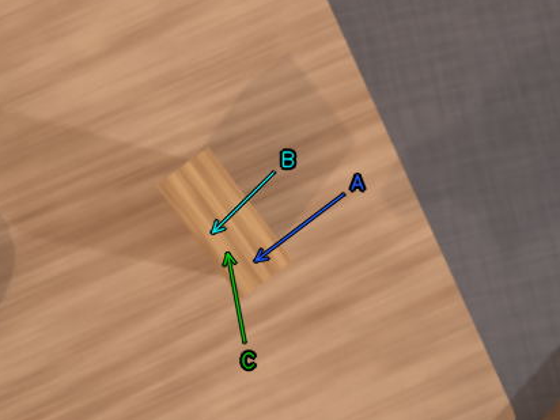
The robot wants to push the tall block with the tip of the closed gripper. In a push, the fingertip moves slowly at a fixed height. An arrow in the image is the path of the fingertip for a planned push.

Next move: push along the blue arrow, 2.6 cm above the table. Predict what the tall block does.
It slides, and turns clockwise by about 35° (seen from above).
